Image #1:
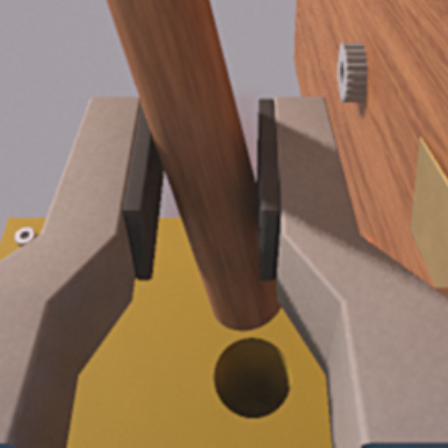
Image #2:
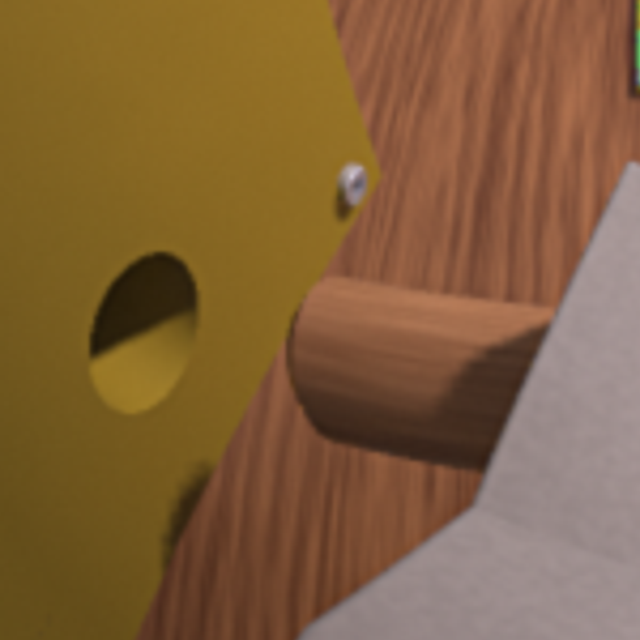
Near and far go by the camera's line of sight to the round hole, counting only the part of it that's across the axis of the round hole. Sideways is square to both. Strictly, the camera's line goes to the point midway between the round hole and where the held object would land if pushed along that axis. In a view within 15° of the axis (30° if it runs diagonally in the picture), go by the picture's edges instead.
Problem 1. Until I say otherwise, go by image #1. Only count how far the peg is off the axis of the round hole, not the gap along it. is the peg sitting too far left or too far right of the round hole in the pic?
too far left
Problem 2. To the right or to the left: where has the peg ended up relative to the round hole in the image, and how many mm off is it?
To the left, 0.9 mm
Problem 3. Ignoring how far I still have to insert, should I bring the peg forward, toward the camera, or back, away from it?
I should bring it forward.
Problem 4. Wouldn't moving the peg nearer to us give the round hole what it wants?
Yes
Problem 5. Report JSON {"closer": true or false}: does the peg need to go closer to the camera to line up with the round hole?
{"closer": true}
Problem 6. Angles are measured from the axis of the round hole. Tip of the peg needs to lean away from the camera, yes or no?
Yes
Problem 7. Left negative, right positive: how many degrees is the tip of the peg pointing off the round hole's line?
12°
